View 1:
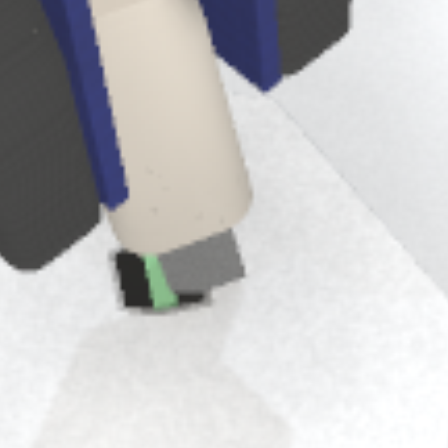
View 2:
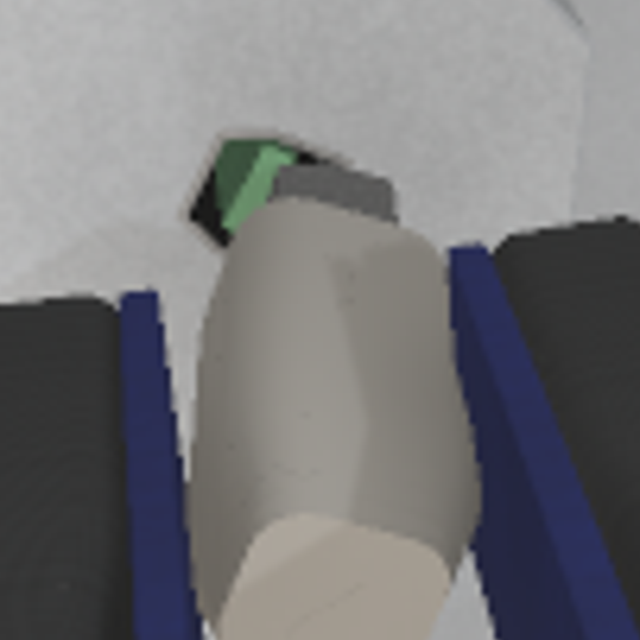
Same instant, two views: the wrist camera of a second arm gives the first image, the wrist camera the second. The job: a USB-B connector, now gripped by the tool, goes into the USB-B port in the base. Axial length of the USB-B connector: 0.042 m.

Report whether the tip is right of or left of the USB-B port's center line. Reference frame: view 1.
right
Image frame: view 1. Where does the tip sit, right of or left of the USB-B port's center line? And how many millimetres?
right, 4.0 mm
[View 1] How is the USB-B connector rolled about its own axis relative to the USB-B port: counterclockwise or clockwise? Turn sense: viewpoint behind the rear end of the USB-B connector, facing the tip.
counterclockwise
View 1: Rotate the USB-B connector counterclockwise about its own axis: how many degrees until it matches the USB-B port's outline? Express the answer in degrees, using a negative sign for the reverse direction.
-7
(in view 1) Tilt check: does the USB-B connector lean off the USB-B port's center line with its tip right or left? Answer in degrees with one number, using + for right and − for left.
6
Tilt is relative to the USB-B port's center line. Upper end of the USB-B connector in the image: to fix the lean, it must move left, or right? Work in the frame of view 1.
right
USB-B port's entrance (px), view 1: (158, 272)
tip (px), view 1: (198, 258)
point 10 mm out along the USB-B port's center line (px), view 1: (147, 213)
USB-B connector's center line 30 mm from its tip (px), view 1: (131, 65)
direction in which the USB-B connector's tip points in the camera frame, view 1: [0.13, 0.45, 0.89]
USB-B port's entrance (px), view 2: (259, 198)
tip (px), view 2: (318, 218)
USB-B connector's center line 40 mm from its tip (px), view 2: (332, 581)
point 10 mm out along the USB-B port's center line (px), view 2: (272, 275)
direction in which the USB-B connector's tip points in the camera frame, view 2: [0.10, -0.31, 0.95]
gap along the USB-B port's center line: 0.5 mm
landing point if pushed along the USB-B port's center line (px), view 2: (317, 214)
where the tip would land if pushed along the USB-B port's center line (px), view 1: (198, 261)
